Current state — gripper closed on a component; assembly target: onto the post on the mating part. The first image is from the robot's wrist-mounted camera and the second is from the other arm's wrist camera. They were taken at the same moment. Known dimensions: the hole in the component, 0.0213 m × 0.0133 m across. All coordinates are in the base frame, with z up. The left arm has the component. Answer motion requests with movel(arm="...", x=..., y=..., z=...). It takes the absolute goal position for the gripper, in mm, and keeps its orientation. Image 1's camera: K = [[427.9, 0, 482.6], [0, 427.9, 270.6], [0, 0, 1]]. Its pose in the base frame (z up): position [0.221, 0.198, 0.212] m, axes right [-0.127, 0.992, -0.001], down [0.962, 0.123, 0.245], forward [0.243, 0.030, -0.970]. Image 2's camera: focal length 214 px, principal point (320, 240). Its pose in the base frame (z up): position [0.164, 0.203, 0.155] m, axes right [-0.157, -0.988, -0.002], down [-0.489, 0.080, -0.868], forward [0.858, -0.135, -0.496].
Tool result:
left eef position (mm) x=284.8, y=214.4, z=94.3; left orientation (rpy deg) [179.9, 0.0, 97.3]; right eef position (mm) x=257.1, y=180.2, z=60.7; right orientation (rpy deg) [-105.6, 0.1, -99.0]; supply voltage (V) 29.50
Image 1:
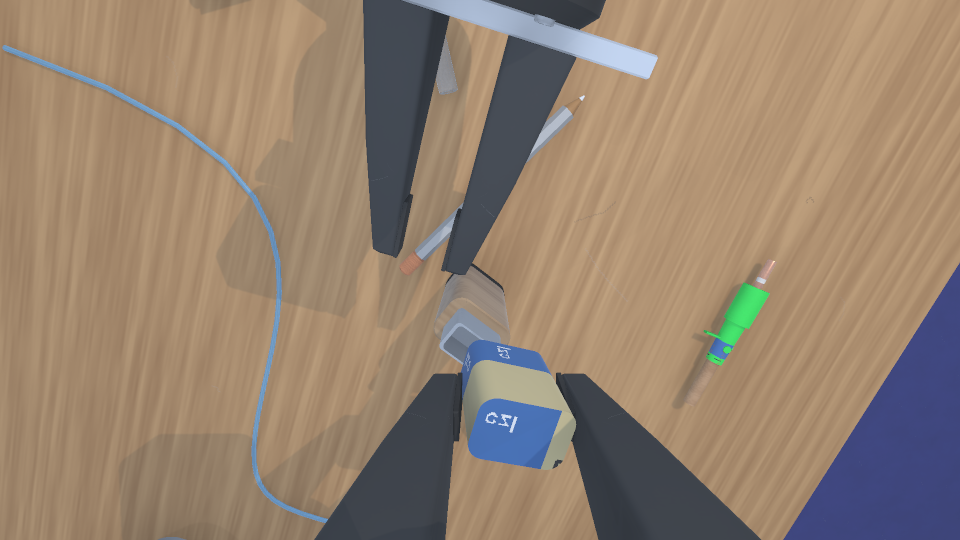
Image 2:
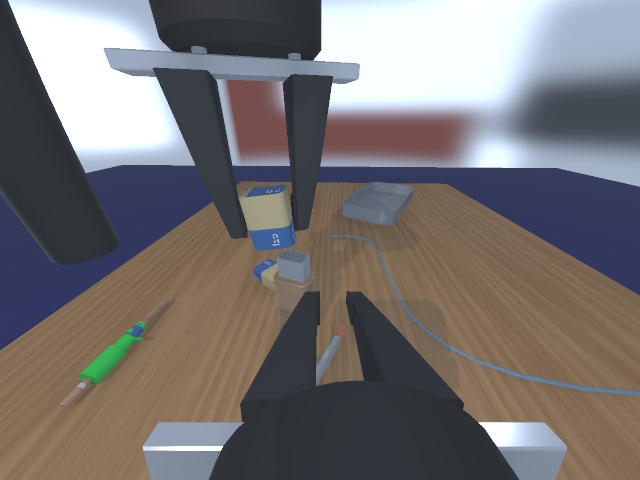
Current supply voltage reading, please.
29.50 V

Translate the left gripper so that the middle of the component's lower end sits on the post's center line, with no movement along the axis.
movel(arm="left", x=285.2, y=204.2, z=94.3)
